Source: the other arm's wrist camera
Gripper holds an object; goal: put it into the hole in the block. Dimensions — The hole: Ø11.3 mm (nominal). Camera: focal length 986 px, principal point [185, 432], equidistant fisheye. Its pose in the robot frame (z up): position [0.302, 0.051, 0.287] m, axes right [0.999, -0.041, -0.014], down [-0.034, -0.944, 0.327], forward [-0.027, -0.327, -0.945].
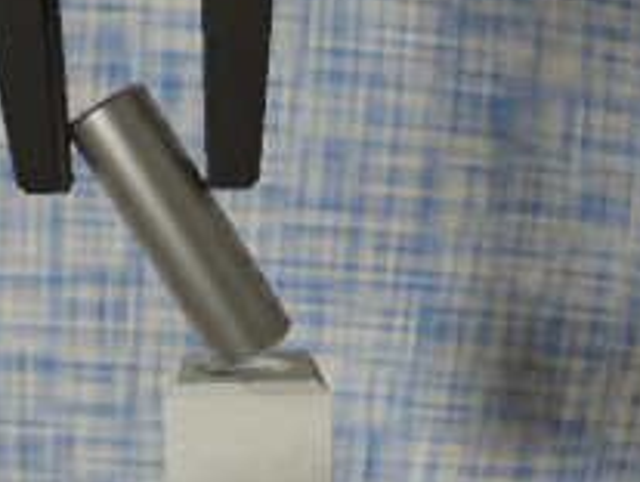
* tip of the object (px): [256, 347]
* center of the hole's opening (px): [244, 366]
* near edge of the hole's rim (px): [244, 375]
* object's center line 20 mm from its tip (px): [170, 210]
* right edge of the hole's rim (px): [285, 365]
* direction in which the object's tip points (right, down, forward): [0.53, 0.80, 0.29]
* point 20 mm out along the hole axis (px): [239, 220]
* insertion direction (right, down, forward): [0.04, 0.96, 0.26]
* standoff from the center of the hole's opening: 4.8 mm
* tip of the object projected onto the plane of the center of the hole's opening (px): [257, 385]
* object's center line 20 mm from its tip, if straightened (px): [251, 185]
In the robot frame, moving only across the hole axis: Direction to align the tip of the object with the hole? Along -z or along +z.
-z
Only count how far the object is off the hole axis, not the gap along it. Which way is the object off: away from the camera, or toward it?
toward
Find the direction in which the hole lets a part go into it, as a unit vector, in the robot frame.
[0.00, -1.00, 0.07]
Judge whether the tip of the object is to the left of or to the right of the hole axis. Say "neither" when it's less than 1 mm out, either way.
right
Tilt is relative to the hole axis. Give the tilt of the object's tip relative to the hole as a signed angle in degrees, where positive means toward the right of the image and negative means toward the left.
+29°
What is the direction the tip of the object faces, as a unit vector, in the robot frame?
[0.49, -0.87, -0.02]
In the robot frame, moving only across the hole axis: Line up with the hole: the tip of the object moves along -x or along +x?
-x
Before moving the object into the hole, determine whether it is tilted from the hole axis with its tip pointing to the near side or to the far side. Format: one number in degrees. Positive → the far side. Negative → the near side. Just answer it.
7
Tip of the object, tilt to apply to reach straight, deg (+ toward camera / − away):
7°
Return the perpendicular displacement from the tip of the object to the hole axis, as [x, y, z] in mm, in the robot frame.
[-1.1, -0.8, -12.2]
